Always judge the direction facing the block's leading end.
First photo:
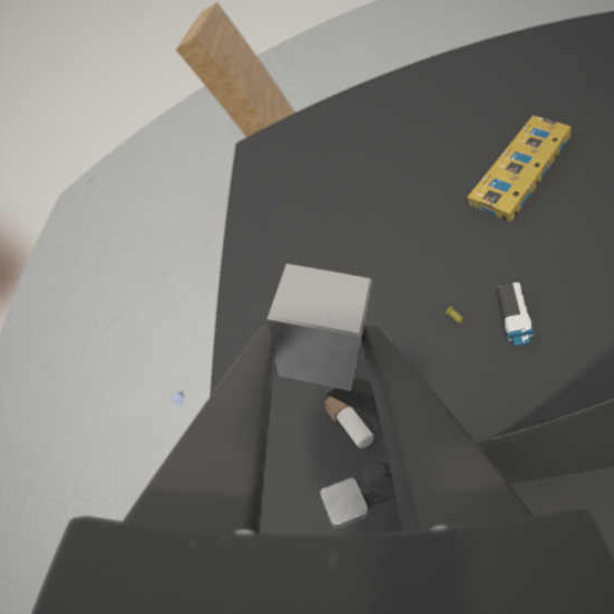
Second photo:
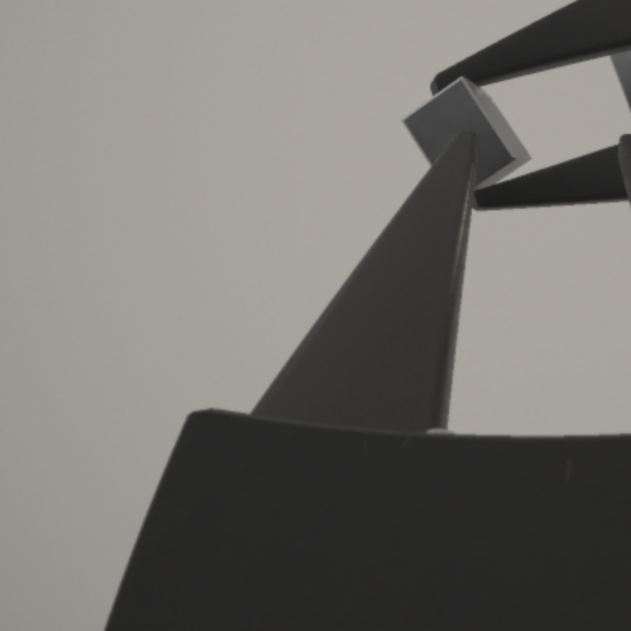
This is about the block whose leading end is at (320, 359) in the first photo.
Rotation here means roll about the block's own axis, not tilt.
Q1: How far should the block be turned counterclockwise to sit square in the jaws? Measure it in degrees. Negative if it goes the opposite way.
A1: -14
